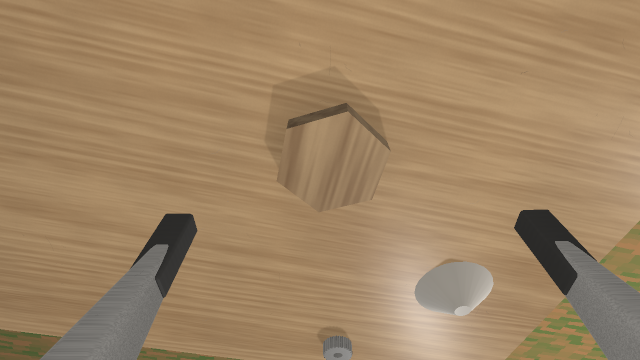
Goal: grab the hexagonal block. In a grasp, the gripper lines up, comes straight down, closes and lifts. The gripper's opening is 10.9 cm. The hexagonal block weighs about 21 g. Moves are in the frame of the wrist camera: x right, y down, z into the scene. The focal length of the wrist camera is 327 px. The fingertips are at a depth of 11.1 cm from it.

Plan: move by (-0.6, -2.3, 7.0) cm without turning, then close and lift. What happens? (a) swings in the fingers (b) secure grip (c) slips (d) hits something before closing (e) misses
b

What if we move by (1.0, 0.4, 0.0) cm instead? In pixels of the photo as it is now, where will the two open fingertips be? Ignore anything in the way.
(225, 233) and (546, 230)
